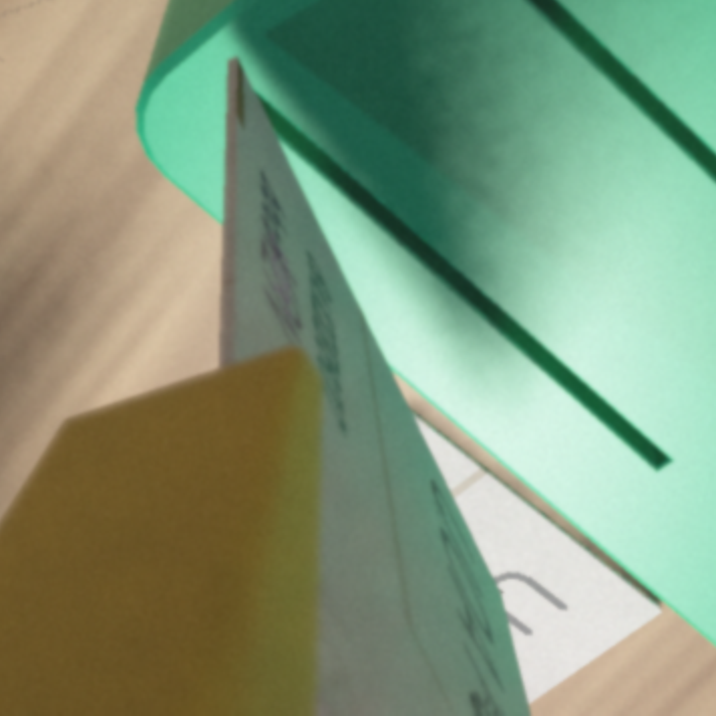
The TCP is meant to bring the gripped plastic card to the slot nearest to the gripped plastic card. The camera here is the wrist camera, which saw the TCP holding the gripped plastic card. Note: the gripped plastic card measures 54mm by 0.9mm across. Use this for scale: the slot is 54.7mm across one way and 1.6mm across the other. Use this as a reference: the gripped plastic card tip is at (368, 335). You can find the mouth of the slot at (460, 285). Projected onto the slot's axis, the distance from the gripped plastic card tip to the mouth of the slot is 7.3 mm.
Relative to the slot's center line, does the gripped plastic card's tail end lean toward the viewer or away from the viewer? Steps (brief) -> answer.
If it were straight, the gripped plastic card would be seen about 38° from end-on
It's seen about 21° from end-on
Its tail end leans 38 - 21 = 17° toward the viewer, so its tip points away from the viewer
=> Toward
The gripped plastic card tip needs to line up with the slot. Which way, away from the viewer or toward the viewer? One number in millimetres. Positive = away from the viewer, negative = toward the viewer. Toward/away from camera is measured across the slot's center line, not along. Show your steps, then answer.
Tip at (368, 335), slot at (460, 285)
Gap along the axis ≈ 7.3 mm
Pushed straight in, it lands at (374, 283)
Its miss has a component of 5.3 px away from the viewer
Scale that way ≈ 9.2 px/mm
Offset = 5.3 / 9.2 = 0.6 mm
=> -0.6
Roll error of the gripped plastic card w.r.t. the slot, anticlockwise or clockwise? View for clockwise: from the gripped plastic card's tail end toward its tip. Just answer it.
Clockwise
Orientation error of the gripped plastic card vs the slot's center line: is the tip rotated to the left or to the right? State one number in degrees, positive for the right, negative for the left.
-6
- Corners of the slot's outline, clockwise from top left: (236, 99), (250, 88), (665, 455), (652, 464)
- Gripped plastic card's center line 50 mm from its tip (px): (415, 628)
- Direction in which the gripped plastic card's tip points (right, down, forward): [-0.09, -0.19, 0.98]
